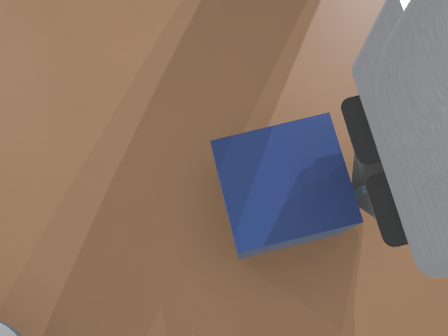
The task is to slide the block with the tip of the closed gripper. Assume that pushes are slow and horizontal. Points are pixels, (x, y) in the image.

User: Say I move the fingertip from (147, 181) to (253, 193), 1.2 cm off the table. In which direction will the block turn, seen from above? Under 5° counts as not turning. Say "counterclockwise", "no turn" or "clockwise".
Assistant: no turn
